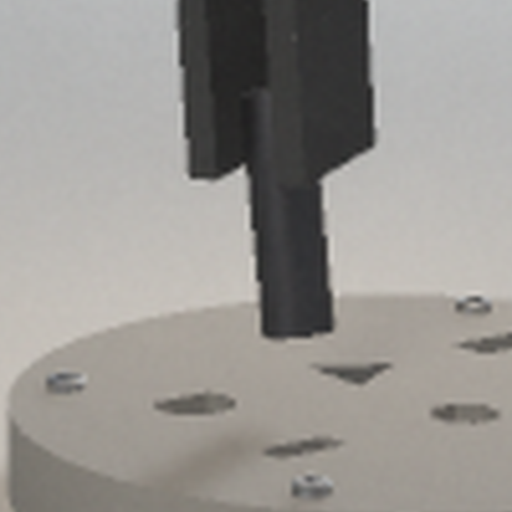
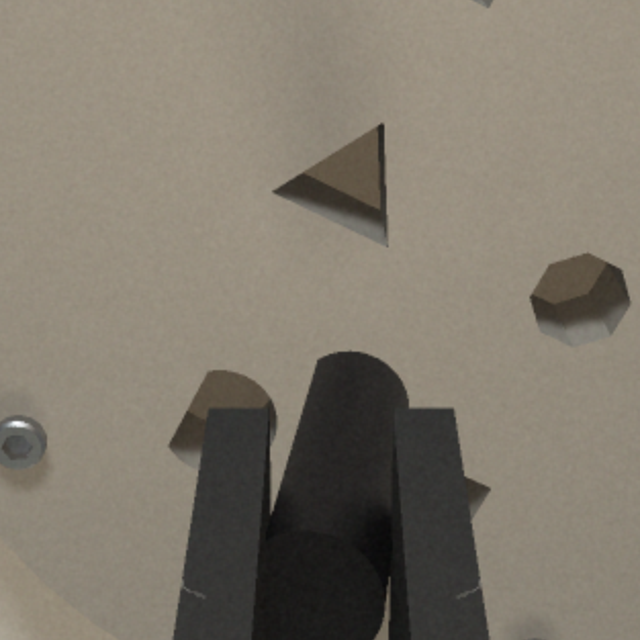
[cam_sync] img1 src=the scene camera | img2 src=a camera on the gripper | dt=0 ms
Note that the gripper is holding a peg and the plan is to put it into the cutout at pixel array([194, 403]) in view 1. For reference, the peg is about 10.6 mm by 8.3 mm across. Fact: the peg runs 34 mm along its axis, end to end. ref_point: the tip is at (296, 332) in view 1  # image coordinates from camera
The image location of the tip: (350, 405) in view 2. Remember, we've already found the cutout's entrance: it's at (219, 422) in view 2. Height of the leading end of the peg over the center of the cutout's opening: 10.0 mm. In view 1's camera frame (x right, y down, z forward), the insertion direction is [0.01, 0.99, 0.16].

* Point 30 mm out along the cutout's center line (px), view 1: (192, 190)
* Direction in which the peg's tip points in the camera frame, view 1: [0.10, 0.99, 0.04]
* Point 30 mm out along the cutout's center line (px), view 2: (204, 599)
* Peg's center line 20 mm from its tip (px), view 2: (328, 507)
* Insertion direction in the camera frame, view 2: [-0.03, -0.33, 0.94]
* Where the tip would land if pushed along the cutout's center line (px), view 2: (346, 359)
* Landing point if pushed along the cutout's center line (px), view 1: (297, 403)
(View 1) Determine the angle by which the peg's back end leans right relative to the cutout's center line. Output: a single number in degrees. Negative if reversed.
-5
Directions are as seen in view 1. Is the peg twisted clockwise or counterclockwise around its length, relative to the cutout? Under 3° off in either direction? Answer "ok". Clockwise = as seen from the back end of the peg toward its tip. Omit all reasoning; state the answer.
Counterclockwise
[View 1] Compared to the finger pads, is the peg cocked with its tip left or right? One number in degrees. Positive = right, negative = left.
6
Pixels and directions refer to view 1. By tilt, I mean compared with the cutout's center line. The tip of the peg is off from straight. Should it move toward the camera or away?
away
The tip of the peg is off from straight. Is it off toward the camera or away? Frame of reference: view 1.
toward
